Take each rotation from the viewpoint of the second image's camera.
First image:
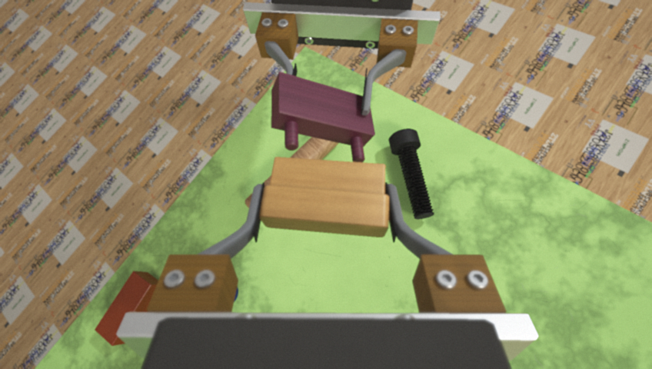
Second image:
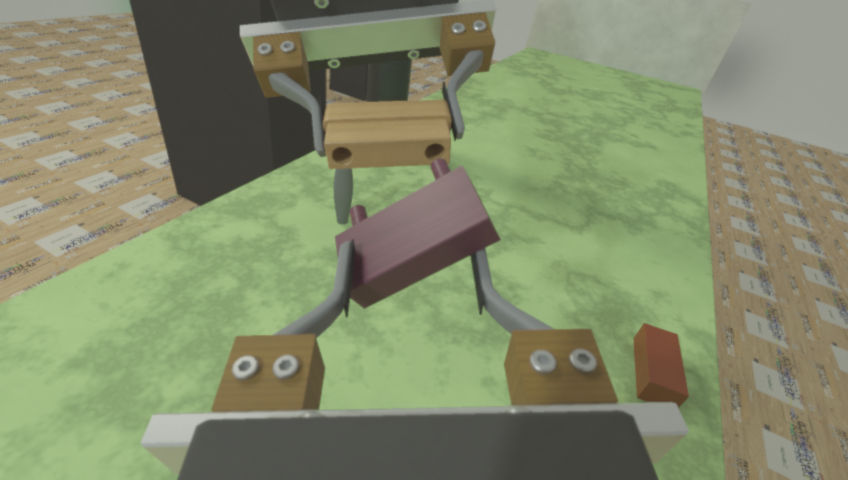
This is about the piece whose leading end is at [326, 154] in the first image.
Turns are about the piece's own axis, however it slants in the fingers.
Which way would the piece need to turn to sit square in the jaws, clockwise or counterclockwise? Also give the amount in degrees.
27° clockwise
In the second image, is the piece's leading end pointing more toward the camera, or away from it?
Away
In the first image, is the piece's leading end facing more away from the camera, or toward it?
Toward
